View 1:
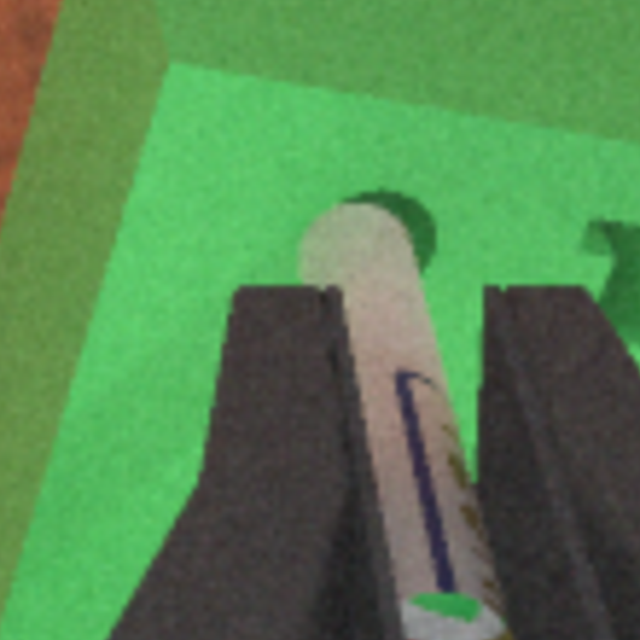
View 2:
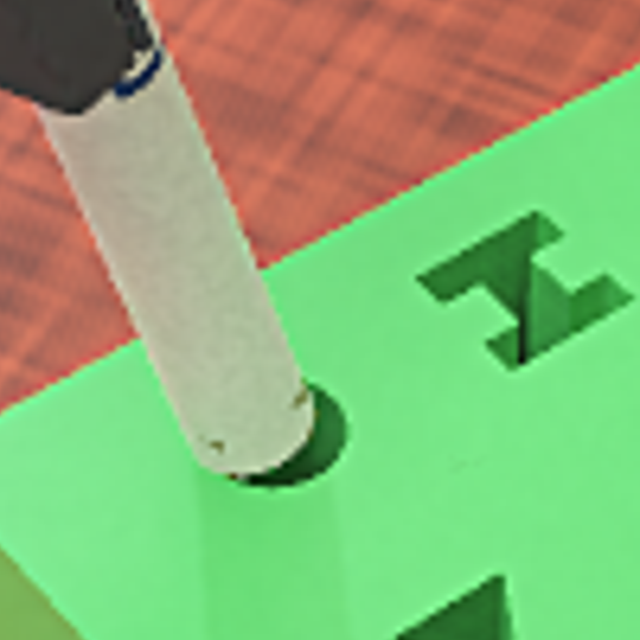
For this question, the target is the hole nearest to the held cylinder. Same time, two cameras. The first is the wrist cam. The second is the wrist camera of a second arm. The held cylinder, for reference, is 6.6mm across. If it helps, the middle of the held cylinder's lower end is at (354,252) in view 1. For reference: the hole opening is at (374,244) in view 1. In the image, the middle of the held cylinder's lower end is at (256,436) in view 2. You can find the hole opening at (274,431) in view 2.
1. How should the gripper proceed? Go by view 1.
Tilt the held cylinder's rear end 14.7° to the far side, pivoting on its tip. Move the held cylinder 1.2 mm right. Then guide it straight in.
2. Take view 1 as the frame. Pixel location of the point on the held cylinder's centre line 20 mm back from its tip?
(381,386)
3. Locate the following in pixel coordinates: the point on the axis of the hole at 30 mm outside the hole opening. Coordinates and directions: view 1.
(479,573)
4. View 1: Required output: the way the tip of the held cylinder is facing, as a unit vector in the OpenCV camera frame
[0.00, -0.38, 0.92]
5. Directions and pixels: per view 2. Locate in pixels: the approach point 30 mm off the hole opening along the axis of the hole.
(249,3)
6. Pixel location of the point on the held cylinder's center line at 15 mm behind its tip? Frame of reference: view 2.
(166,228)
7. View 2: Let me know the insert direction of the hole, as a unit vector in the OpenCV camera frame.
[-0.06, 0.64, 0.76]
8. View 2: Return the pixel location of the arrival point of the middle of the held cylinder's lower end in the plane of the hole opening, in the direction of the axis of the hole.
(257,446)
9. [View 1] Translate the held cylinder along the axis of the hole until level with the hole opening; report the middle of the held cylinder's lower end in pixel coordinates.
(352,244)
